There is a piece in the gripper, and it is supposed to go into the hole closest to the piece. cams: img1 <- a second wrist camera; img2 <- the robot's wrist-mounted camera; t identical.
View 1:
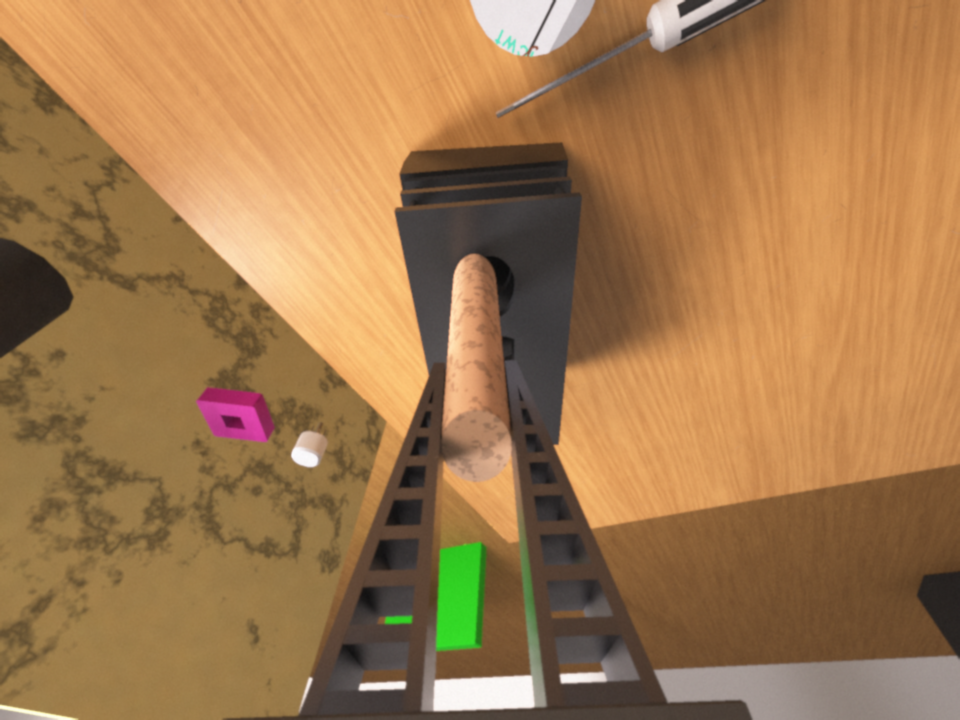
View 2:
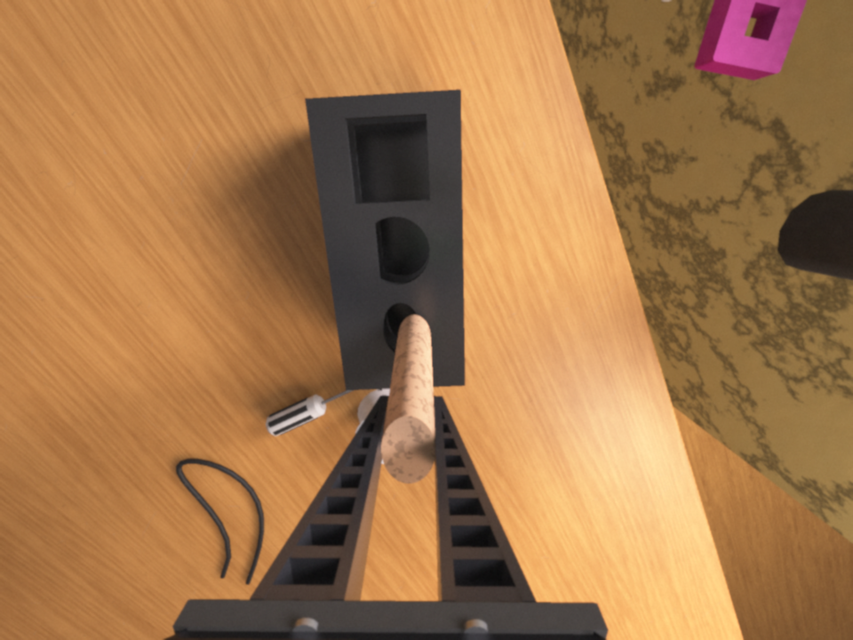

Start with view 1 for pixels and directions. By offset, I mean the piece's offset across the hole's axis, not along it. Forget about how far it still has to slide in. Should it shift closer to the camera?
No

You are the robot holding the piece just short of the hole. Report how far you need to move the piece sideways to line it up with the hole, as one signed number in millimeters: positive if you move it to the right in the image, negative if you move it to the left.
+8.0 mm

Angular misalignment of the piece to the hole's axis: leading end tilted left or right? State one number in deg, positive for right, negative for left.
1

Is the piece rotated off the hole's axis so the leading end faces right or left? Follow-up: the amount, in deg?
right, 1°

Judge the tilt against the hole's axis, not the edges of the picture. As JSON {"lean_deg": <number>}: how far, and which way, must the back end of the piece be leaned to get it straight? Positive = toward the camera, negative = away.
{"lean_deg": -3}

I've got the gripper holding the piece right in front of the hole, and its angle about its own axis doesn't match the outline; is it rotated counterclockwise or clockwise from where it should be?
It's rotated 3° clockwise from where it should be.

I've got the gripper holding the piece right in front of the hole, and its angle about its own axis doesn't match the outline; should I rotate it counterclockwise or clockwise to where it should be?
Rotate it 3° counterclockwise.

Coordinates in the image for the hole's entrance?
[491, 289]

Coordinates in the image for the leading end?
[474, 285]

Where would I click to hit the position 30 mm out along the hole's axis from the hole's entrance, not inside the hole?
[494, 324]

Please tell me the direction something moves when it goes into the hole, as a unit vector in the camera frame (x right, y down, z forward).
[-0.03, -0.66, 0.75]

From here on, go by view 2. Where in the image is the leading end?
[414, 338]

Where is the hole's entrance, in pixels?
[401, 329]

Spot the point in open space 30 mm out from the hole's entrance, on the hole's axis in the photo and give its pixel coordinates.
[398, 349]

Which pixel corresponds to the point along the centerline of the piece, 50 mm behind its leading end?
[412, 380]

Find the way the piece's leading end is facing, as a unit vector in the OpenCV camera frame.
[-0.01, -0.38, 0.93]

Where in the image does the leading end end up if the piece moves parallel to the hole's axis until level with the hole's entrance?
[414, 336]

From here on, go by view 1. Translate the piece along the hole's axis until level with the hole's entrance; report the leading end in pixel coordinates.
[474, 281]

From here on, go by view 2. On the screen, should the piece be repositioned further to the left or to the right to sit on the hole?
It should be repositioned further to the left.

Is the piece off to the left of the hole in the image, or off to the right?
It's off to the right.
